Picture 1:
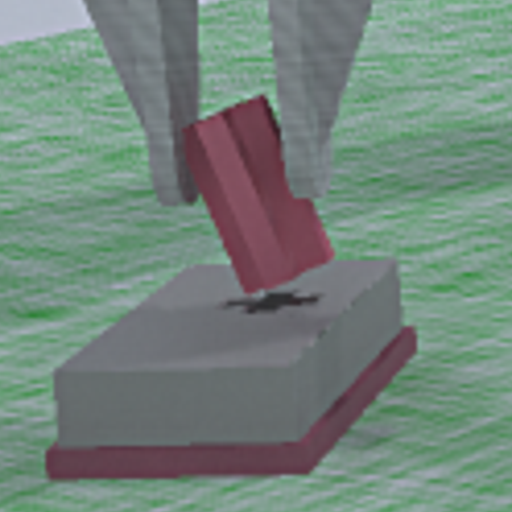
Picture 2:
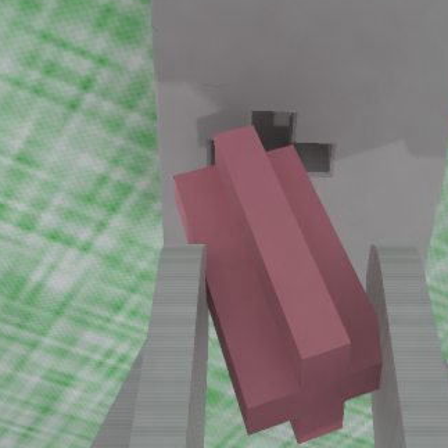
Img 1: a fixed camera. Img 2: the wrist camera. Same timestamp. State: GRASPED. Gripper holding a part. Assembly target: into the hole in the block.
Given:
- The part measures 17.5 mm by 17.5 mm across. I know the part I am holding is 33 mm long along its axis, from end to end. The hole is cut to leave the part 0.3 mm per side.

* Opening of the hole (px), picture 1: (269, 301)
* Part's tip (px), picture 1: (291, 276)
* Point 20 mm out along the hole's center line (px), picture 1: (261, 196)
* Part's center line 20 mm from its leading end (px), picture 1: (248, 177)
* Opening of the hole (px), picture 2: (270, 158)
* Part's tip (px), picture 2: (234, 173)
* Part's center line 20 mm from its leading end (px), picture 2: (282, 293)
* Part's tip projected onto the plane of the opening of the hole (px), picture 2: (236, 146)
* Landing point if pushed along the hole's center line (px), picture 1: (293, 303)
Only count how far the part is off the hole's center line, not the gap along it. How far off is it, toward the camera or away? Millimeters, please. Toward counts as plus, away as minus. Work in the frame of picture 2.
+2 mm
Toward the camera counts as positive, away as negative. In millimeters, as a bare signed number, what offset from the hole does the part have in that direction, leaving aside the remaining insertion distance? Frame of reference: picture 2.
2
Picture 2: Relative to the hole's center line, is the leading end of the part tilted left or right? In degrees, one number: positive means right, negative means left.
-20
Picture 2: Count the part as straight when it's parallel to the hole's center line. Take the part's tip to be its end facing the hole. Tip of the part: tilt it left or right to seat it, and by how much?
Right by 20°
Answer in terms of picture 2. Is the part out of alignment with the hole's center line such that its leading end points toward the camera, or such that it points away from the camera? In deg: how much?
1 degree toward
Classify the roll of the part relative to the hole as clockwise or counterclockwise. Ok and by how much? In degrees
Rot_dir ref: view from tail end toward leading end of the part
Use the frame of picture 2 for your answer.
2 degrees counterclockwise
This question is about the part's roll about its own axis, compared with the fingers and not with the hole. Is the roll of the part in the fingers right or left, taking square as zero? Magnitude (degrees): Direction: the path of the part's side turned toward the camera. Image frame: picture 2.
0 degrees
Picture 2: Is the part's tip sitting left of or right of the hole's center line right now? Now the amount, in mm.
5 mm left
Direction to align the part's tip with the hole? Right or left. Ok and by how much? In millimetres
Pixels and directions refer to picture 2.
5 mm right
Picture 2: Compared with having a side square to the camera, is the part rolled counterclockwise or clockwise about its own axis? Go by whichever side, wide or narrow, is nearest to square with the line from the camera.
Clockwise
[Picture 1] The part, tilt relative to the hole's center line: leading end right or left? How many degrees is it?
19 degrees right
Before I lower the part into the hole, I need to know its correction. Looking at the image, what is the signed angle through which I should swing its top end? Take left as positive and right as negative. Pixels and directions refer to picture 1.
-19°
